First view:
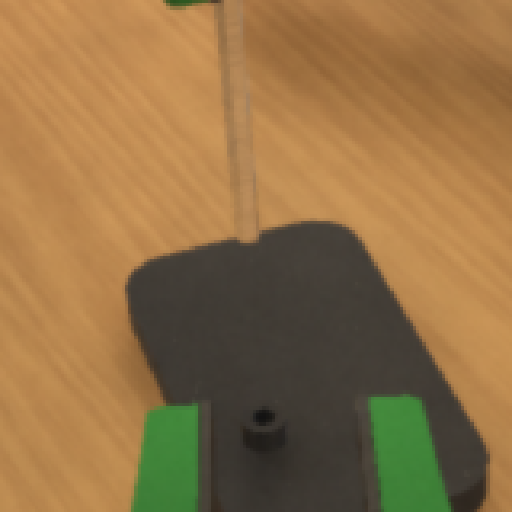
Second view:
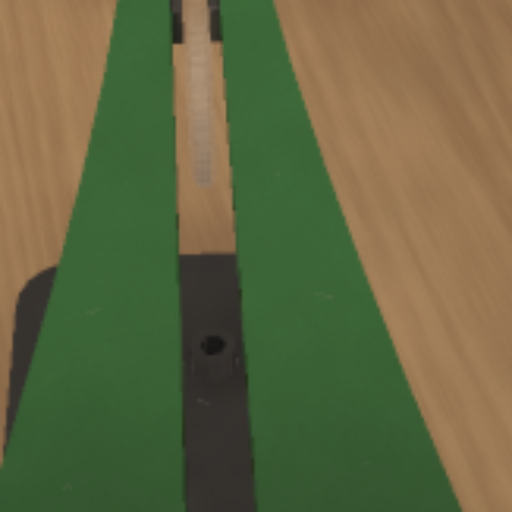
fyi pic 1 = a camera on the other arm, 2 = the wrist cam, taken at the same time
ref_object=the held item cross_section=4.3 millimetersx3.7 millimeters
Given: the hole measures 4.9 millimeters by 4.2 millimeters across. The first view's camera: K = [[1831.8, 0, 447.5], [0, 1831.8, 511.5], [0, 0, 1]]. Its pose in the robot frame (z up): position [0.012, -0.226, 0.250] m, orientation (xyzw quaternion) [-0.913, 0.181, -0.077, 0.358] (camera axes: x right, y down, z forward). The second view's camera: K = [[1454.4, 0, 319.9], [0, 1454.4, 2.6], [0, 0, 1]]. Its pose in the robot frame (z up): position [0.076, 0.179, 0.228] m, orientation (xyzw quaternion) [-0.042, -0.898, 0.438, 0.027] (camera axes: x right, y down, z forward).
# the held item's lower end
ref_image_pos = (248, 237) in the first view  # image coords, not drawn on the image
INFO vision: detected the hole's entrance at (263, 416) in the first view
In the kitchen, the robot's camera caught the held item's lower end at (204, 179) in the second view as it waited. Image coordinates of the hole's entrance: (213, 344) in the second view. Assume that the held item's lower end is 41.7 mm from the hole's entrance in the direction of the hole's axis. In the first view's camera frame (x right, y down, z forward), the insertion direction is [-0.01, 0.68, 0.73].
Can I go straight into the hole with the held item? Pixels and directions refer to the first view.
Yes. It's lined up and straight, so slide it straight in.
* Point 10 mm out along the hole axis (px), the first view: (260, 376)
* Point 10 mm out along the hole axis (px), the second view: (211, 308)
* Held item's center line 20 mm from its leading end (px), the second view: (199, 87)
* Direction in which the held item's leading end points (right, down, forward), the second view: [-0.01, 0.79, 0.62]
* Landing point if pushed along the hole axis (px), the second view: (213, 343)
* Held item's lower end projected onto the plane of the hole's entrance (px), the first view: (264, 417)
